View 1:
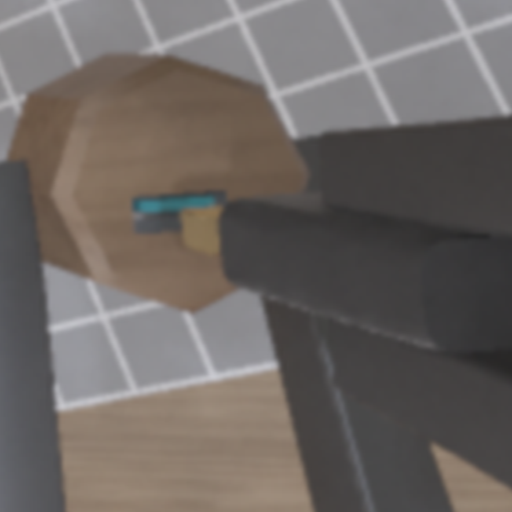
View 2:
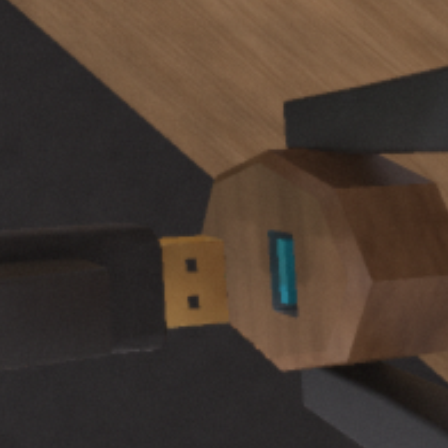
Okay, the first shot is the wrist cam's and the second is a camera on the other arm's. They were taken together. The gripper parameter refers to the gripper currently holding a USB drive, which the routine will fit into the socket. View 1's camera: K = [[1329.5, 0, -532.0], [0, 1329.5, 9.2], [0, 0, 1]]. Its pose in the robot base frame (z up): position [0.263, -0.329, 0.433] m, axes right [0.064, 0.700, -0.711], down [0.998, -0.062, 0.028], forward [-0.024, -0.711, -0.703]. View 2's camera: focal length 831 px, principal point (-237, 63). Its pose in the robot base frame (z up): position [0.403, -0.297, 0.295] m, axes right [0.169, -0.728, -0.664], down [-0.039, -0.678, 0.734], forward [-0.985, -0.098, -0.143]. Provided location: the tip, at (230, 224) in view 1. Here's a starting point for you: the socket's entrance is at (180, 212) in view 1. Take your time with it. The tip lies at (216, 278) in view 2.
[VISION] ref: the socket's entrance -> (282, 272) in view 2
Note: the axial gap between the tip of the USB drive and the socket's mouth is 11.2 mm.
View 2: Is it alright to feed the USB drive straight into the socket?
Yes. It's lined up and straight, so slide it straight in.
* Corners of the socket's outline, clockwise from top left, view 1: (131, 197), (226, 189), (230, 227), (134, 235)
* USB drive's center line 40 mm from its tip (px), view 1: (486, 284)
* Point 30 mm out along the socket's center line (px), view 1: (332, 248)
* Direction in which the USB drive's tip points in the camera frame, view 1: [-0.01, 0.02, 1.00]
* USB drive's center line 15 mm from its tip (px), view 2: (124, 285)
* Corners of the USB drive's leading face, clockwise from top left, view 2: (203, 235), (224, 239), (229, 322), (208, 315)
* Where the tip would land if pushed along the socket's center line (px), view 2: (282, 272)
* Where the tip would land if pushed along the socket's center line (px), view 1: (180, 212)
